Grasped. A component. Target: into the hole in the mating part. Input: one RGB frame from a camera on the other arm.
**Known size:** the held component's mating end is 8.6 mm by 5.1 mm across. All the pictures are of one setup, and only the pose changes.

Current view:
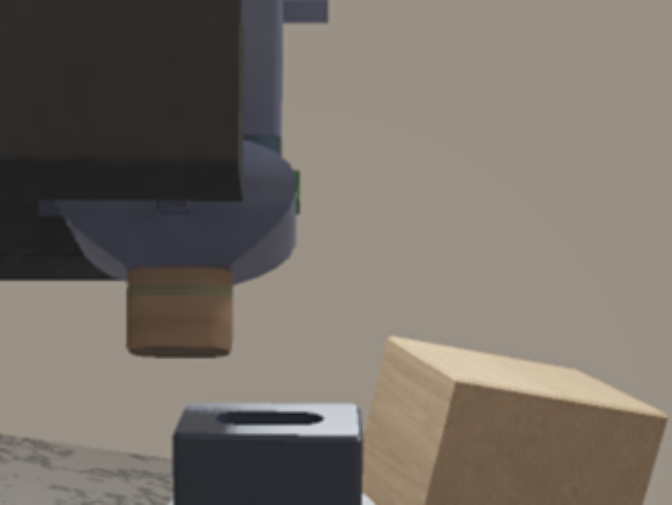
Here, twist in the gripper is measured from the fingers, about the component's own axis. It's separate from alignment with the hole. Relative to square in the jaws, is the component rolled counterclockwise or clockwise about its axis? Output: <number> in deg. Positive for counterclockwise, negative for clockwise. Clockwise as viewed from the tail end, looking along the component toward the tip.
0.0
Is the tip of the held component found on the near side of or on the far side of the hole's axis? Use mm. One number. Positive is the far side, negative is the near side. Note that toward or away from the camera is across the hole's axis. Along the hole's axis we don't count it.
1
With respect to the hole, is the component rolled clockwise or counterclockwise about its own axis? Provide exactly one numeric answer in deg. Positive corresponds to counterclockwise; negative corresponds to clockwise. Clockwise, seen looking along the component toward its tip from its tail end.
1.3
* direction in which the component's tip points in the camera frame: [-0.01, 1.00, -0.10]
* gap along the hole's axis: 5 mm

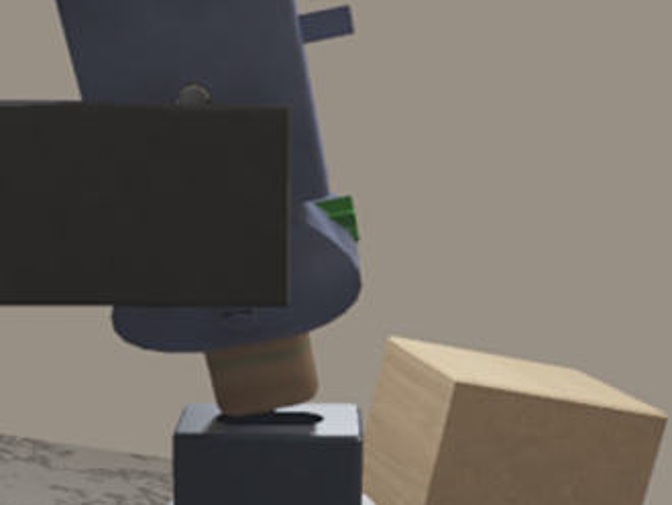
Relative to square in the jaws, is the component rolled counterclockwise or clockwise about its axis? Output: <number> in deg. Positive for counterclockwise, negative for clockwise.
-1.3
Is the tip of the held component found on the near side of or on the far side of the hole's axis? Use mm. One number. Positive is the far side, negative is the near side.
2
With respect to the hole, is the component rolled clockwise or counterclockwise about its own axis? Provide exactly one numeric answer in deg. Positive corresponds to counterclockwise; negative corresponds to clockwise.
0.0
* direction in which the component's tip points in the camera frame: [0.20, 0.86, 0.46]
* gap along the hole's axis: 1 mm

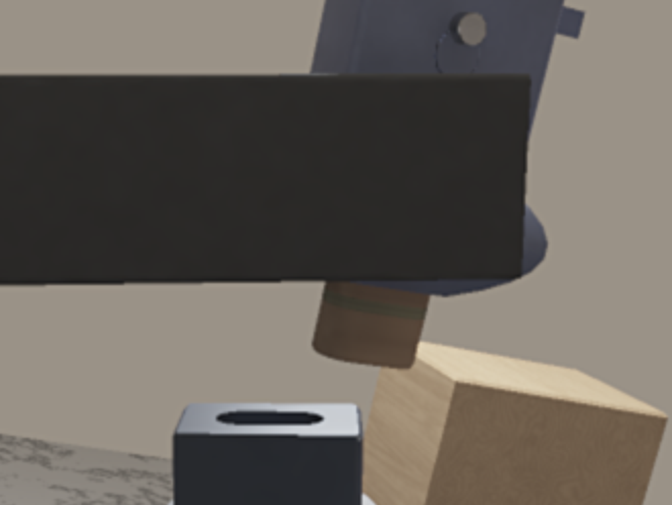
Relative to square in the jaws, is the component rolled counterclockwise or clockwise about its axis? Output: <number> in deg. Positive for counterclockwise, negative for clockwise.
18.9
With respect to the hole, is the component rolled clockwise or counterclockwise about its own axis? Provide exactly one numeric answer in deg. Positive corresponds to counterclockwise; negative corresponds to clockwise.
23.5
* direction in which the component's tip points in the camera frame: [-0.20, 0.94, 0.28]
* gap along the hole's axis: 5 mm

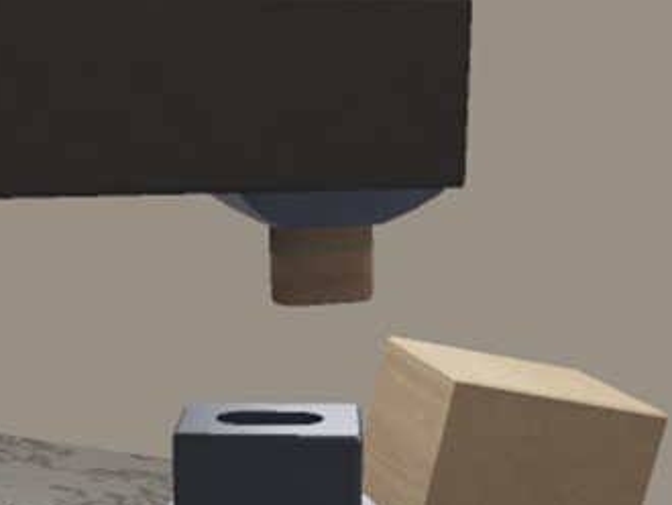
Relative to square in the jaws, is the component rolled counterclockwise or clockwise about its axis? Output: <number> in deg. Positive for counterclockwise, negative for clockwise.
-1.9
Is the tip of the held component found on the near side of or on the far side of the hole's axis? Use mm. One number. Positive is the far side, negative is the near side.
6
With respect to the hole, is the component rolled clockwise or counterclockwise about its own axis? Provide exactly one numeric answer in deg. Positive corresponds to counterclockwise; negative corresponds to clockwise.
18.0
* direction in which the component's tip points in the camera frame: [0.03, 0.96, 0.27]
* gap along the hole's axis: 9 mm

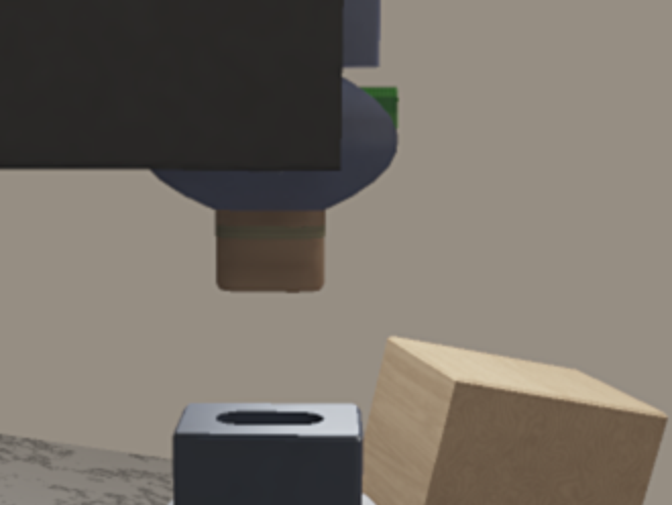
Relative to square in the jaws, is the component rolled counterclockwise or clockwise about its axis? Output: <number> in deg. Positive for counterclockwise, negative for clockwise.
0.0
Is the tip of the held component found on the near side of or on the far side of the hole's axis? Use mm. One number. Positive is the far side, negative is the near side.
0
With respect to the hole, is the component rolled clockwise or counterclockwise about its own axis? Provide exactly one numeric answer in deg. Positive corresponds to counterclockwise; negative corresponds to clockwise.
0.0
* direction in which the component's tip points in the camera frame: [0.00, 0.96, 0.28]
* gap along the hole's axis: 11 mm

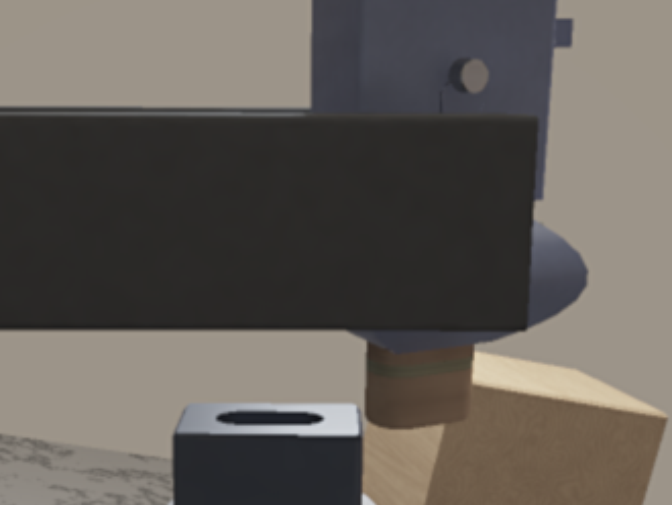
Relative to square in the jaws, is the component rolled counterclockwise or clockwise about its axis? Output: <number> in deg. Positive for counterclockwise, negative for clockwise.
29.1
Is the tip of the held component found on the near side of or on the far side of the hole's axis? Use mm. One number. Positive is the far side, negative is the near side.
-4
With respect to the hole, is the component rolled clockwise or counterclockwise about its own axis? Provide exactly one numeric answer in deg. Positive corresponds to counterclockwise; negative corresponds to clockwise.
29.1
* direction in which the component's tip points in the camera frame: [-0.01, 0.94, 0.34]
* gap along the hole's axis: 1 mm

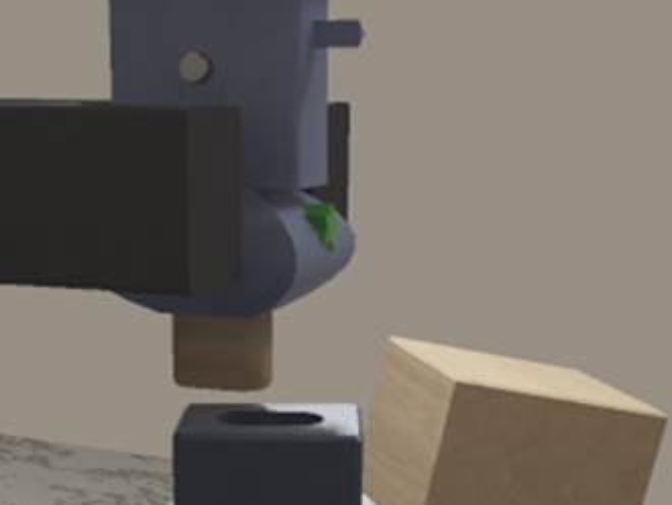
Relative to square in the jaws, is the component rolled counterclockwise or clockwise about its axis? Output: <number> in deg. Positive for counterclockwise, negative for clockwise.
2.1
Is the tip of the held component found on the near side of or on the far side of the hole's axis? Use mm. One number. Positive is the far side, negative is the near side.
7
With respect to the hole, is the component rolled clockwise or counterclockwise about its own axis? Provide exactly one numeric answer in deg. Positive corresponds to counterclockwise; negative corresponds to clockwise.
-18.4
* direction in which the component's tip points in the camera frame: [0.00, 0.96, 0.27]
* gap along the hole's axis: 1 mm

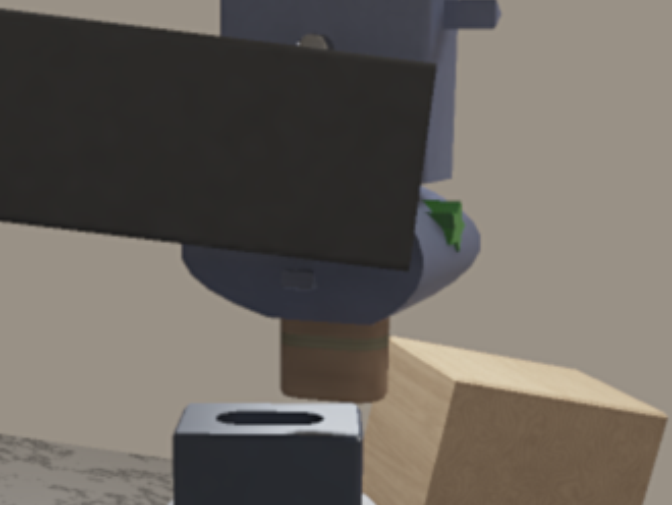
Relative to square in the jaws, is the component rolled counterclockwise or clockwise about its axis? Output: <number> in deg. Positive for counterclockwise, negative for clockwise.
-21.5
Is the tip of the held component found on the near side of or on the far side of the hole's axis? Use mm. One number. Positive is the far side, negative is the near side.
-2
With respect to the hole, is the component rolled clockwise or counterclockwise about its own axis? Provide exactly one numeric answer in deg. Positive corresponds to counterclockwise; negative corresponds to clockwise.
-21.2
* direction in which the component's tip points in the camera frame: [0.00, 0.96, 0.28]
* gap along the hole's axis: 2 mm
